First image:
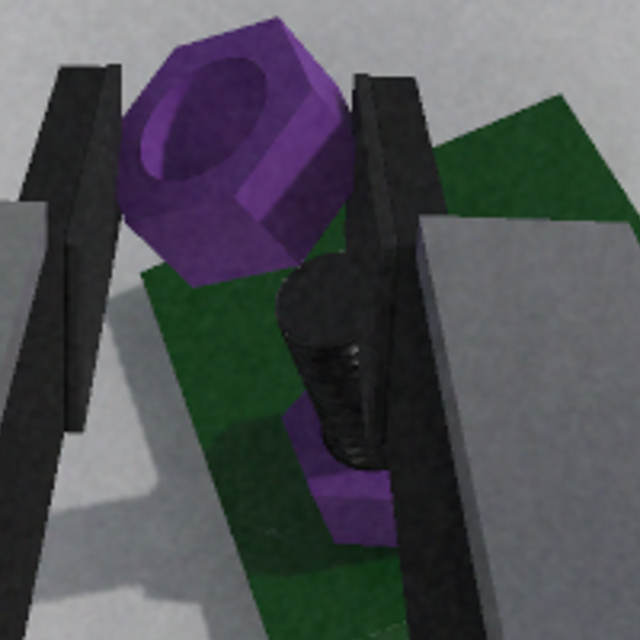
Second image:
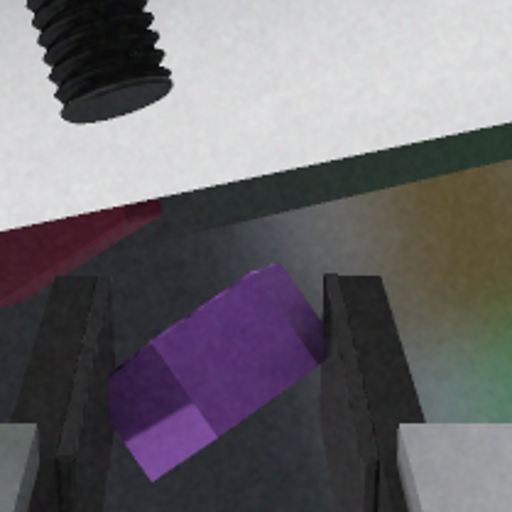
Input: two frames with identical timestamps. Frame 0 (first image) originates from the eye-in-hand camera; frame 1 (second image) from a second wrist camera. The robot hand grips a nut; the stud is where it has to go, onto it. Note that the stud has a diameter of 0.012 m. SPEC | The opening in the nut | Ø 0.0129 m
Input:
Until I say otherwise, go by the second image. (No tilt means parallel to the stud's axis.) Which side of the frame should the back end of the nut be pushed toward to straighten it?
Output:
Left
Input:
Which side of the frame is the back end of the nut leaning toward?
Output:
Right
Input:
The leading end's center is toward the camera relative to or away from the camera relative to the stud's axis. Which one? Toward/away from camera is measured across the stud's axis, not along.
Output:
toward
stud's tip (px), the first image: (330, 295)
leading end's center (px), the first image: (268, 187)
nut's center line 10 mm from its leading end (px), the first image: (204, 119)
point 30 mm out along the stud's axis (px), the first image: (247, 87)
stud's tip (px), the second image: (119, 104)
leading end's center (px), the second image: (185, 324)
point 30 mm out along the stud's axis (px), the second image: (209, 394)
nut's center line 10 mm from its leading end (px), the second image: (246, 412)
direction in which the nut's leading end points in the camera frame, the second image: [-0.57, -0.82, 0.05]
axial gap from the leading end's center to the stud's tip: 23.2 mm
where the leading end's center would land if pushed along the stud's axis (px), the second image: (113, 91)
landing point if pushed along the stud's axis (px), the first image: (332, 343)
